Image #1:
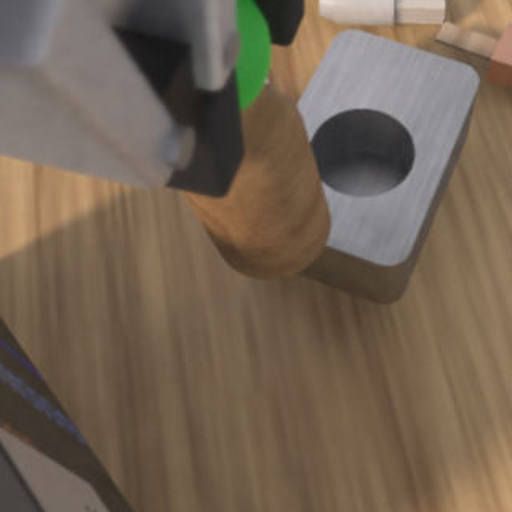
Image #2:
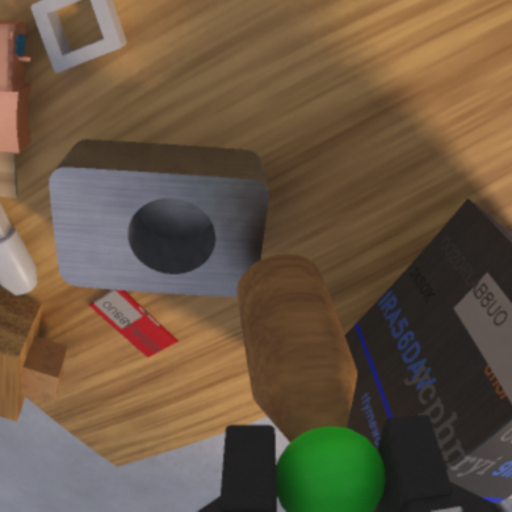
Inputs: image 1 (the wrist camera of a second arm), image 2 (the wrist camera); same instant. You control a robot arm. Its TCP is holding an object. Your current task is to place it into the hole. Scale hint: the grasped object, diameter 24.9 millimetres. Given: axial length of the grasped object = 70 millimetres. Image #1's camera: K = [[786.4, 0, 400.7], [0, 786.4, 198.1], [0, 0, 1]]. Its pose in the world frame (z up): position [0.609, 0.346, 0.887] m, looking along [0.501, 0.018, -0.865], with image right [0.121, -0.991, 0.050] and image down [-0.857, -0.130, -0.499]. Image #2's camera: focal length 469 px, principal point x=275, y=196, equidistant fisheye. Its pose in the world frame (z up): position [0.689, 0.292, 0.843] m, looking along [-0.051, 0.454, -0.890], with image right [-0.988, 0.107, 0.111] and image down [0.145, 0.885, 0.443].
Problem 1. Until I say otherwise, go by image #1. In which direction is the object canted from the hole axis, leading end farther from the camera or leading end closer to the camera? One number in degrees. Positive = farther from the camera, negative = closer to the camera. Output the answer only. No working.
1

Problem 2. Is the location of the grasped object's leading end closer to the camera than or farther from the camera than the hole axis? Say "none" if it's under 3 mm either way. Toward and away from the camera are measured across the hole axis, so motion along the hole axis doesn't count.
closer
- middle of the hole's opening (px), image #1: x=362, y=151
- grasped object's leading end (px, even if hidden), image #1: x=273, y=226
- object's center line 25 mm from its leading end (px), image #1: x=247, y=167
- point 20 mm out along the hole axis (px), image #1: x=363, y=101
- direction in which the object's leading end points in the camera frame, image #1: [0.05, 0.47, 0.88]
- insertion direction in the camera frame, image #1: [-0.05, 0.50, 0.87]
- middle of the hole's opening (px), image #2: x=171, y=238
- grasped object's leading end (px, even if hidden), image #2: x=280, y=287
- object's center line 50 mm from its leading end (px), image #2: x=320, y=442
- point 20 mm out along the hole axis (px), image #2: x=165, y=279
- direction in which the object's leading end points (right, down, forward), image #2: [-0.16, -0.52, 0.84]
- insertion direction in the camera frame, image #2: [-0.11, -0.44, 0.89]
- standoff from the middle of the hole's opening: 10.6 mm
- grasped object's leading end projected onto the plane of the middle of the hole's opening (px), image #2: x=275, y=266
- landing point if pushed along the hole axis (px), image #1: x=277, y=248
